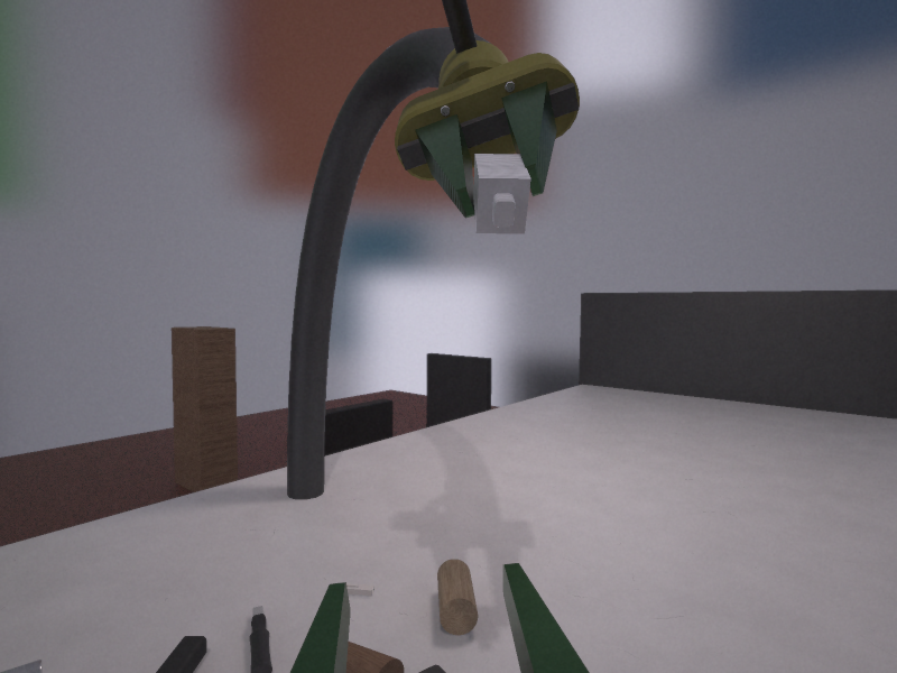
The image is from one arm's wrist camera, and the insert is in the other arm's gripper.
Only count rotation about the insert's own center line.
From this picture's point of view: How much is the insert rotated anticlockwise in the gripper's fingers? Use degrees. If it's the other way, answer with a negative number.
-20
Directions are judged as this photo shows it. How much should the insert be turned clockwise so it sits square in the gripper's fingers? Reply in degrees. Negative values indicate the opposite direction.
-20
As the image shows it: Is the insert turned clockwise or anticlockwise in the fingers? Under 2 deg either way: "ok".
clockwise
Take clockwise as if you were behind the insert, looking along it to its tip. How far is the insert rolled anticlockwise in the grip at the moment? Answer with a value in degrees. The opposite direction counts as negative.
20
